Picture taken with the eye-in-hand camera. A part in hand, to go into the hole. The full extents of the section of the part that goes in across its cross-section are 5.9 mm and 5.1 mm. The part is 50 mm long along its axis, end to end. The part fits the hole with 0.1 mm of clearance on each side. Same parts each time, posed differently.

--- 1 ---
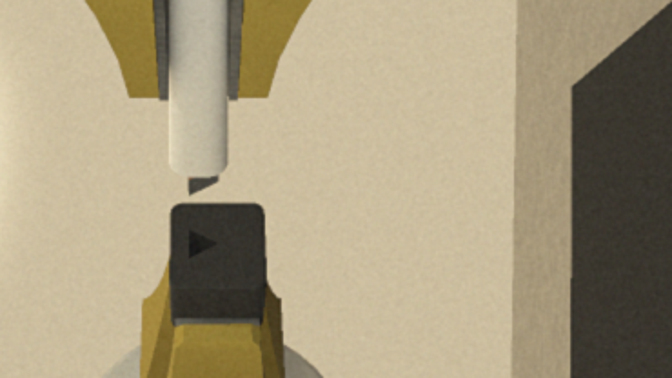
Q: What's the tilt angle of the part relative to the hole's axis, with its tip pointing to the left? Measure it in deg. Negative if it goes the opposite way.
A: 0

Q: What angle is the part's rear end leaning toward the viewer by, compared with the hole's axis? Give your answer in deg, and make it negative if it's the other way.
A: 0

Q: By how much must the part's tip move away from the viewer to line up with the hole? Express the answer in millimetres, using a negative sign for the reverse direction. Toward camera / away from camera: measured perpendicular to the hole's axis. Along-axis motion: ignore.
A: 0

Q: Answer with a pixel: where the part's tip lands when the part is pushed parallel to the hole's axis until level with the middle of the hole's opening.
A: (198, 243)

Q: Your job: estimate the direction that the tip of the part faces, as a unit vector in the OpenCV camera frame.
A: [-0.02, 0.63, 0.78]

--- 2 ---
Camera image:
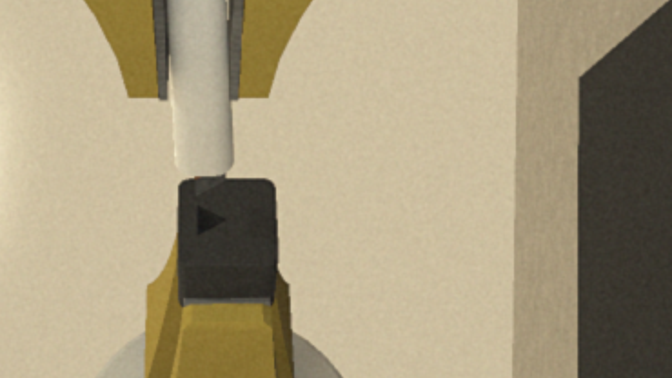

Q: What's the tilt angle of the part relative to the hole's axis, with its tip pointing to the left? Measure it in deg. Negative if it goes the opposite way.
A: -2

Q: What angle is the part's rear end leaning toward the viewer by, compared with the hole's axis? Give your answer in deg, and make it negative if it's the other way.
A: 0

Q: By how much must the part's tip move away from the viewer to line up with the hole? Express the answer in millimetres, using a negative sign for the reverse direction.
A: -1

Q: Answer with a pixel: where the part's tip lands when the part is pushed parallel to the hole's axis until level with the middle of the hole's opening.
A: (205, 214)

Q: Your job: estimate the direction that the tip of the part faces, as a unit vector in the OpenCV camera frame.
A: [0.01, 0.63, 0.78]

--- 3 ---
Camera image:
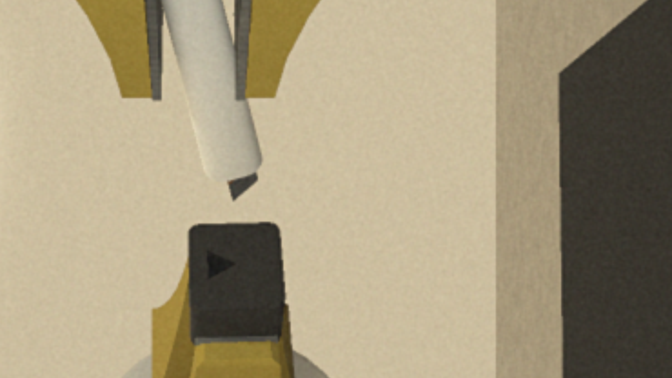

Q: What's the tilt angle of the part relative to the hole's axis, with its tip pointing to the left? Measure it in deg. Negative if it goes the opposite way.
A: -10

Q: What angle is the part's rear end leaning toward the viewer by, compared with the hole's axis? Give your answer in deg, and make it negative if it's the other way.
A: -2

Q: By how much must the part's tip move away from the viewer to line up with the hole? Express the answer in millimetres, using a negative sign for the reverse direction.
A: 0

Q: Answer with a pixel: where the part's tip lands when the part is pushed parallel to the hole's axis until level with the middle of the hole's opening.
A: (235, 263)

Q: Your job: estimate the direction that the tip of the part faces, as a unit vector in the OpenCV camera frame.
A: [0.15, 0.65, 0.75]

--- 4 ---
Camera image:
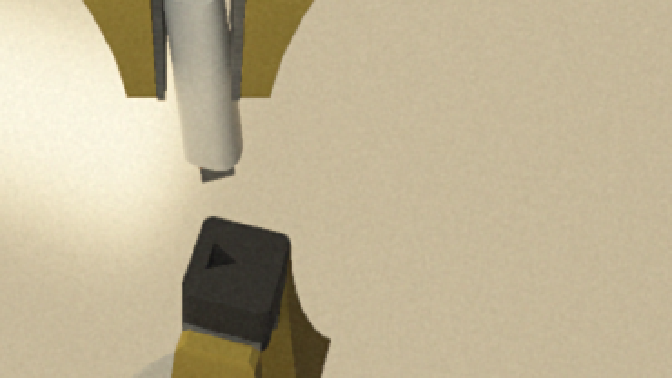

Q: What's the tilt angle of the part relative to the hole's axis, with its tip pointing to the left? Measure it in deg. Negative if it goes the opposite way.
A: -5

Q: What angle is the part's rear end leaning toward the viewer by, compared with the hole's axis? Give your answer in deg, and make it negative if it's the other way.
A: +5

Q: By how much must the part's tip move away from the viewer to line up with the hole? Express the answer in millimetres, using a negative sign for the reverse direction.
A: +1

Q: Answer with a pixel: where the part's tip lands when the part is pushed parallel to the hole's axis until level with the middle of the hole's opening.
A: (213, 261)

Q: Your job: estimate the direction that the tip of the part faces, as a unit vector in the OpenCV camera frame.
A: [0.05, 0.57, 0.82]

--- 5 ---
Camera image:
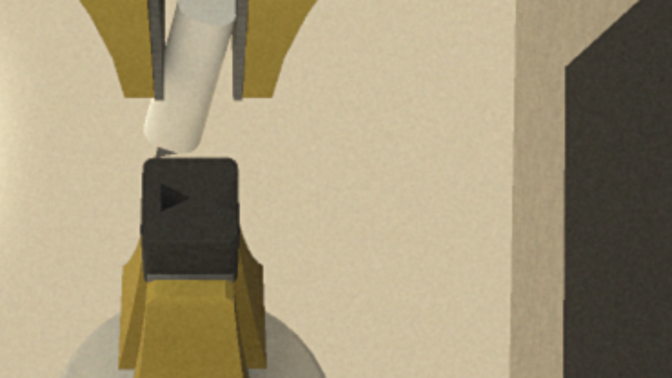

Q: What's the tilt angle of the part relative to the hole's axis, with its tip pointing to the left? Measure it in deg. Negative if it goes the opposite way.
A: +7

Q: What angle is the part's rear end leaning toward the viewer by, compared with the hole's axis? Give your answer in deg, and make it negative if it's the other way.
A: +12

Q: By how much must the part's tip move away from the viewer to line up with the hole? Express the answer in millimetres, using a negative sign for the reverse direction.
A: -2

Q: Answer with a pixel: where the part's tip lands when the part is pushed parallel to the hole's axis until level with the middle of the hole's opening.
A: (170, 187)

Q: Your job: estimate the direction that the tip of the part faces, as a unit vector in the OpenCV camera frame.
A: [-0.16, 0.44, 0.88]

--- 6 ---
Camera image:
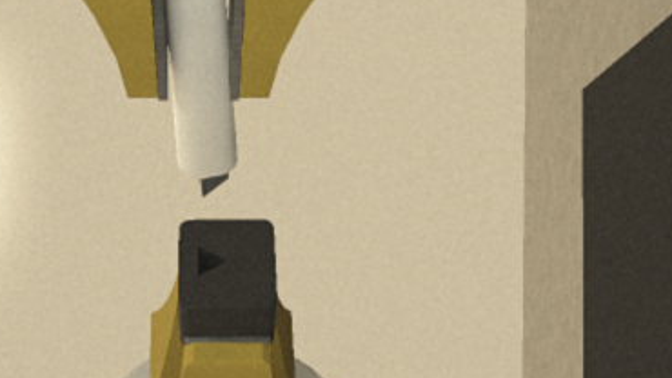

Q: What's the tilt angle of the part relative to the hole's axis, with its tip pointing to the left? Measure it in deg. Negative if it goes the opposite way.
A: -2

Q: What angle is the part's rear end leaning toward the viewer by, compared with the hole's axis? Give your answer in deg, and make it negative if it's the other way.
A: 0

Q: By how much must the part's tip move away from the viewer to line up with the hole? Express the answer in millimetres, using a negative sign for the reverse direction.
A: -4

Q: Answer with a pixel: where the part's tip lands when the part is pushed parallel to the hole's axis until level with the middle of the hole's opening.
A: (209, 241)

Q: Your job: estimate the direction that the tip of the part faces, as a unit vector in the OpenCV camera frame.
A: [0.03, 0.63, 0.77]

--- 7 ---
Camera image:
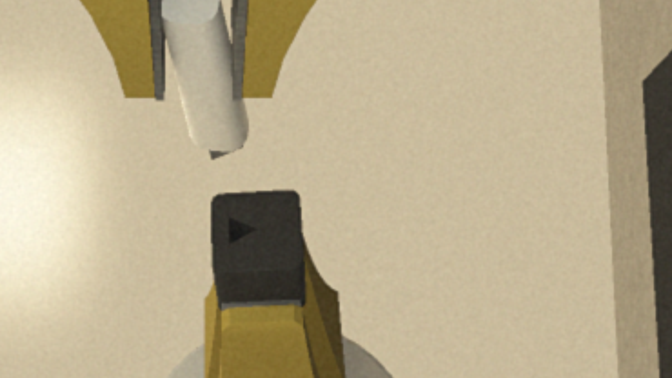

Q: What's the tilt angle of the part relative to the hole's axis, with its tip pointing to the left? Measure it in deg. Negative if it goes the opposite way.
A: -2

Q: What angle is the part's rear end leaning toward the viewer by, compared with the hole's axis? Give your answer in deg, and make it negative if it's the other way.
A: +14

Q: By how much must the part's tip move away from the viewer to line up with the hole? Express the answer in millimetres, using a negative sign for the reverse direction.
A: +2

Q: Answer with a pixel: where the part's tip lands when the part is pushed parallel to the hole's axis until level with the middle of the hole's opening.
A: (235, 237)

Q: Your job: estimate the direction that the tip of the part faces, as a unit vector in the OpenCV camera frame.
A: [0.09, 0.44, 0.89]

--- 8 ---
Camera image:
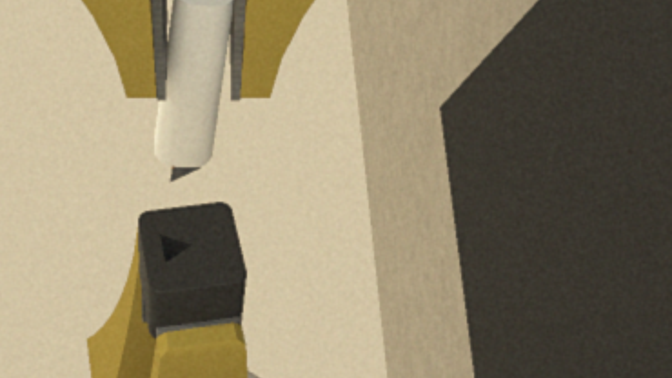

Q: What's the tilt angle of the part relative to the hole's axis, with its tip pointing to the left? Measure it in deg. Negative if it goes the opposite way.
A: +3

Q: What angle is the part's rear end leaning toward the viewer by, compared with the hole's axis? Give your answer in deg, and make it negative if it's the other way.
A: +9

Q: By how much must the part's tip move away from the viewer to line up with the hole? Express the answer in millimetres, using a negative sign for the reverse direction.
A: -3

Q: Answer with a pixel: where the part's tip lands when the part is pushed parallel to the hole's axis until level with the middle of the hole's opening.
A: (178, 232)

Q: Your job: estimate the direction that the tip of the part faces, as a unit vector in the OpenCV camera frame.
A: [-0.11, 0.56, 0.82]
